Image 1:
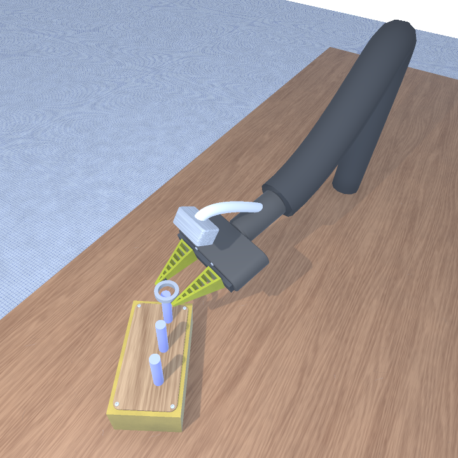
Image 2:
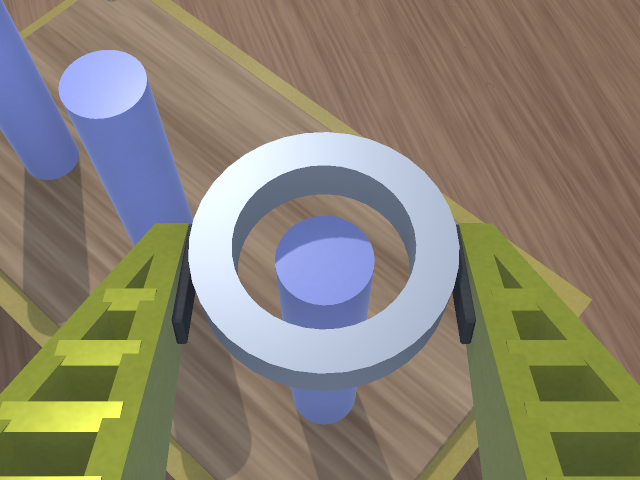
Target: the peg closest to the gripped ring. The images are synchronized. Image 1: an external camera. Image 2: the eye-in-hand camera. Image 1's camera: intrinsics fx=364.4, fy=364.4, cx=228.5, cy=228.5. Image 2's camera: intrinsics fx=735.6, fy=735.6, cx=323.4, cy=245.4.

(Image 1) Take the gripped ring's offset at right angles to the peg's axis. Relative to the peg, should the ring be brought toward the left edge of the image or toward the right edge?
It should be brought toward the left edge.
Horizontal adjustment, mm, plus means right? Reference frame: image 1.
-1.8 mm
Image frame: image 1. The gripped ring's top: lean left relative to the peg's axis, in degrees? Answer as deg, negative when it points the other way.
0
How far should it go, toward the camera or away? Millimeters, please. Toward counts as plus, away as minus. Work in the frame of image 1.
+0.8 mm
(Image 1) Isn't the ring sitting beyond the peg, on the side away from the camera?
Yes
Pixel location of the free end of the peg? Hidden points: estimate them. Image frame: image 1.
[165, 294]
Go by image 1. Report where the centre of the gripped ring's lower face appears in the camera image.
[166, 293]
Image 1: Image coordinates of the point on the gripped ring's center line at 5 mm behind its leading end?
[166, 291]
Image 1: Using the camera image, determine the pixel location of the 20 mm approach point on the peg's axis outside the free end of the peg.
[164, 285]
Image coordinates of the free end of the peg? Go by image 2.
[324, 259]
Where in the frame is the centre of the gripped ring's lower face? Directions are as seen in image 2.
[323, 268]
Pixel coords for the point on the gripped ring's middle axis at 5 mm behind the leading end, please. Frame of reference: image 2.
[323, 250]
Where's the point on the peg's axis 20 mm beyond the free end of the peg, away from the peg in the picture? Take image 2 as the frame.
[325, 175]
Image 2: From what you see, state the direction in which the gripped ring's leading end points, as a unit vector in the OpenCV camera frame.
[0.00, 0.46, 0.89]
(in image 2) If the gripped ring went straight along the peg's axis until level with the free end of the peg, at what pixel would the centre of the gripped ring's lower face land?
[323, 273]
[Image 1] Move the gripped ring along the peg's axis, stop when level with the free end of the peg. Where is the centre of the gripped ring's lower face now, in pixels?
[166, 293]
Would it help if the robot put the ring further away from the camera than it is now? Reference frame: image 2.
Yes
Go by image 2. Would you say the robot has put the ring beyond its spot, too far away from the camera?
No
